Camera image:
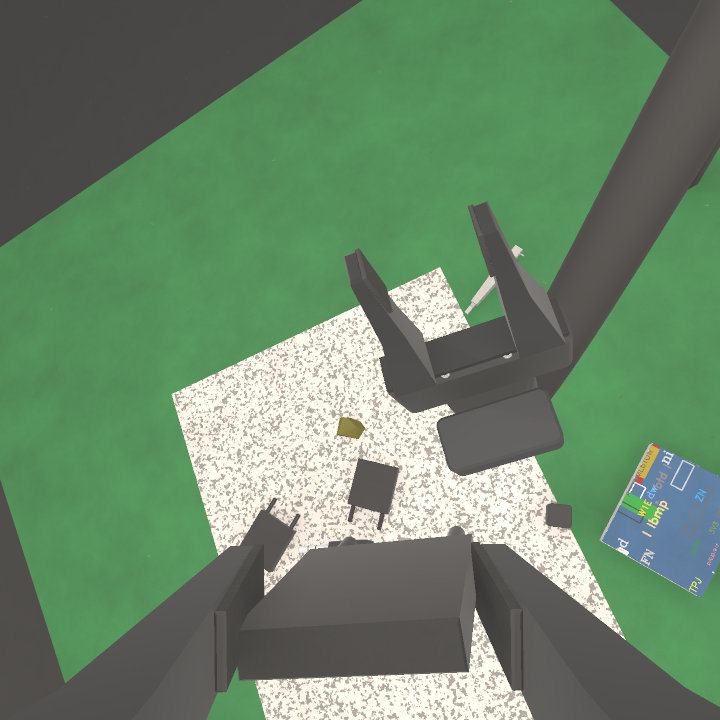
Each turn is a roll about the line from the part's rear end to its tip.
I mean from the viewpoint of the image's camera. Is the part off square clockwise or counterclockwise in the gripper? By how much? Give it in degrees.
Counterclockwise, 9°
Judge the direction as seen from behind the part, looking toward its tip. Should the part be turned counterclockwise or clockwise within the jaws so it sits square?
Clockwise
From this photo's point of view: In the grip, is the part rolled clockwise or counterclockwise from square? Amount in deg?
Counterclockwise, 9°
